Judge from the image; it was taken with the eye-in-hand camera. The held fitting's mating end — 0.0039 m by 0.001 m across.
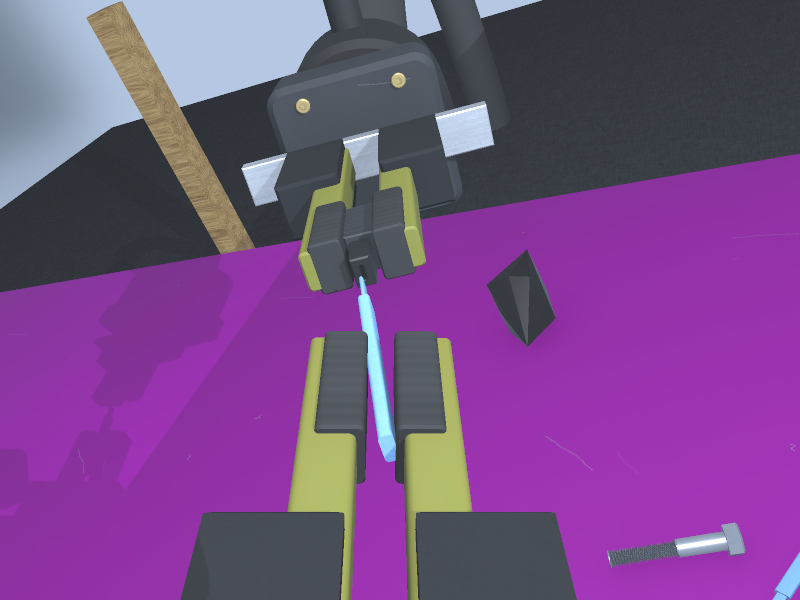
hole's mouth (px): (363, 272)
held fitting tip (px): (362, 283)
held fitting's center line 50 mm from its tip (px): (385, 424)
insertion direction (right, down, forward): [-0.02, -0.48, 0.88]
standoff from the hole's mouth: 5.7 mm
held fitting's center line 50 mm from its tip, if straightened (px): (356, 413)
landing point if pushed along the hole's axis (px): (363, 272)

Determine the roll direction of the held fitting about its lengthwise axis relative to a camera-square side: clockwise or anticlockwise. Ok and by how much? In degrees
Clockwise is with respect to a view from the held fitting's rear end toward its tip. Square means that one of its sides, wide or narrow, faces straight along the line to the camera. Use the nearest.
anticlockwise, 8 deg

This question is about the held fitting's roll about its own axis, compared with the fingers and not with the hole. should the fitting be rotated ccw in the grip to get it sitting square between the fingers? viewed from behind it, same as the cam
no

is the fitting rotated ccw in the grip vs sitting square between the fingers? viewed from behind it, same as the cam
yes

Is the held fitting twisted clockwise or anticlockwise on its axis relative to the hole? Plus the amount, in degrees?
0 deg

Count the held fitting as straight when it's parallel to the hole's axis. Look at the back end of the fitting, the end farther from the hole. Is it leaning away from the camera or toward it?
Away

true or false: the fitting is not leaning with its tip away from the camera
true
